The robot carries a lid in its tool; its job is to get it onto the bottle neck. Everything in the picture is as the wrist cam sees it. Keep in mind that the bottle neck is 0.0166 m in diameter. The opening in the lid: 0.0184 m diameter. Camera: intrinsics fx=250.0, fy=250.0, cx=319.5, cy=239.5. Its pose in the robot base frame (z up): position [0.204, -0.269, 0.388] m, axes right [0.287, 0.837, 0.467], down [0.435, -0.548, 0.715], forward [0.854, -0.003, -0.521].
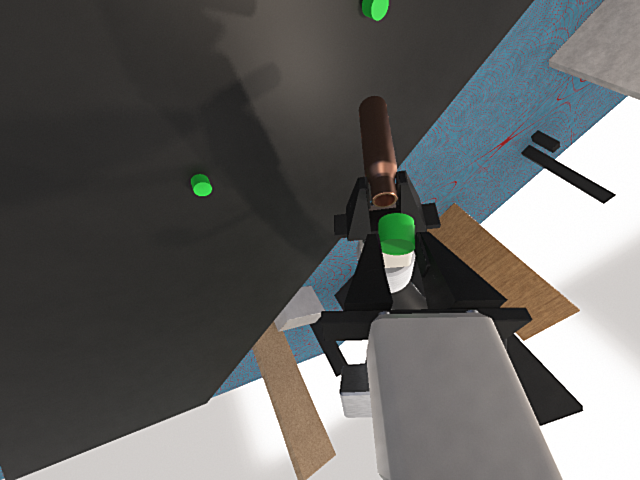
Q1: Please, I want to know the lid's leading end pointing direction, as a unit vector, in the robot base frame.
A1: [0.06, 0.60, -0.80]
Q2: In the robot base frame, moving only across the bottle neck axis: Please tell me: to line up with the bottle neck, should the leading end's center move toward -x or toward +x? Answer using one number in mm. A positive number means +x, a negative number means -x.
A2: 1.9
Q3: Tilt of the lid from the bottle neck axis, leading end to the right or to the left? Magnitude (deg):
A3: right, 7.2 degrees
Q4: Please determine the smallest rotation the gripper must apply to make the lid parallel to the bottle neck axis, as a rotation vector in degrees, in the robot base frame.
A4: [-7, 3, 2]
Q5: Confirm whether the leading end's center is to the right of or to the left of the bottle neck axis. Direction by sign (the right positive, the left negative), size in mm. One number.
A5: 5.1
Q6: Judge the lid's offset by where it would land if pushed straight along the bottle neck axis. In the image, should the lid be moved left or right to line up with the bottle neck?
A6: Left
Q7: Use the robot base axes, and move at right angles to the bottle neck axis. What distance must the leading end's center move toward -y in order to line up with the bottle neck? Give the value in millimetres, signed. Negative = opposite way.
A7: 4.4
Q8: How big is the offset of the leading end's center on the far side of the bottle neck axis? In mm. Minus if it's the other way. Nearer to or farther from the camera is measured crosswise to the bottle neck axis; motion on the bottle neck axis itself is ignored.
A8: -1.7
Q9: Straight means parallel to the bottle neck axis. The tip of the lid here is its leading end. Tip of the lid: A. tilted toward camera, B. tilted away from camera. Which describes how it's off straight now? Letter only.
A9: B
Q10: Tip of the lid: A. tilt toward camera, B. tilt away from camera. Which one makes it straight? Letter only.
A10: A
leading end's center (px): (396, 222)
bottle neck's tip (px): (384, 200)
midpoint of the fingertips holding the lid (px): (395, 239)
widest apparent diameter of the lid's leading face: 35 px
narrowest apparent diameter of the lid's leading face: 18 px
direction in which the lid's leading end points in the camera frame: [0.15, -0.87, 0.47]
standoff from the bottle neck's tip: 19.1 mm
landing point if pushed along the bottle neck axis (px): (392, 197)
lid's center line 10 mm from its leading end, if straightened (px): (398, 236)
